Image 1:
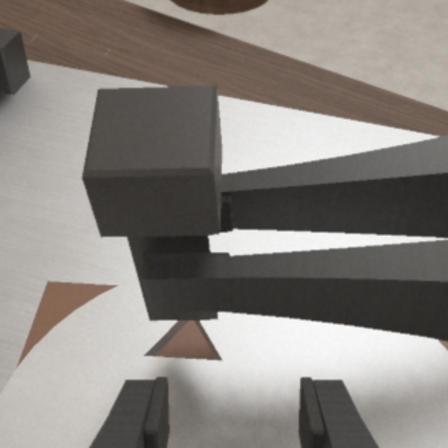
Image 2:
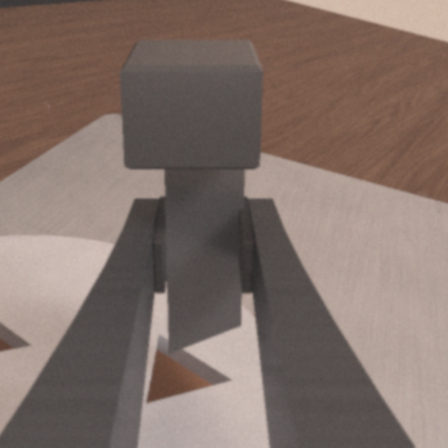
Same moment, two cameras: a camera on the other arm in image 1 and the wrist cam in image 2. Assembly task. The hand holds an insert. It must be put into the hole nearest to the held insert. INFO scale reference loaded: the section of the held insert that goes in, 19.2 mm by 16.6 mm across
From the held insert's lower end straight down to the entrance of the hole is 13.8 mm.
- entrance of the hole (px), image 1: (186, 340)
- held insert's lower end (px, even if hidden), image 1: (185, 304)
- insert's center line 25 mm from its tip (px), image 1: (175, 249)
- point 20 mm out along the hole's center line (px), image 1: (182, 293)
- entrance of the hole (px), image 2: (179, 371)
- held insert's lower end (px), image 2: (194, 327)
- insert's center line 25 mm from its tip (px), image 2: (193, 233)
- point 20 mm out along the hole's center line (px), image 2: (191, 304)
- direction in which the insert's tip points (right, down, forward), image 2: [0.00, 0.95, 0.32]
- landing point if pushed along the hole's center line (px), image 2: (185, 372)
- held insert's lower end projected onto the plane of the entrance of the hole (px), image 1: (187, 336)
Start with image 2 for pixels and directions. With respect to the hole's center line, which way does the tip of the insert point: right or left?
right
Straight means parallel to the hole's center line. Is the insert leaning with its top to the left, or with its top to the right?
Top to the left
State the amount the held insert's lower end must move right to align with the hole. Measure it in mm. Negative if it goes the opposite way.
-1.6
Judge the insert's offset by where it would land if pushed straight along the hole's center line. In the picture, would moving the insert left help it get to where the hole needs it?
Yes
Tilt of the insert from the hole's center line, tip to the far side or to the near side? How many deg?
near side, 2 degrees
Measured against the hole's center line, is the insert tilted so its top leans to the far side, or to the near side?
far side
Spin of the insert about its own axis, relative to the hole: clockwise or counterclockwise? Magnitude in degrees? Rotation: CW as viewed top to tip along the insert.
counterclockwise, 3 degrees
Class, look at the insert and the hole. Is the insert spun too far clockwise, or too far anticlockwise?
anticlockwise
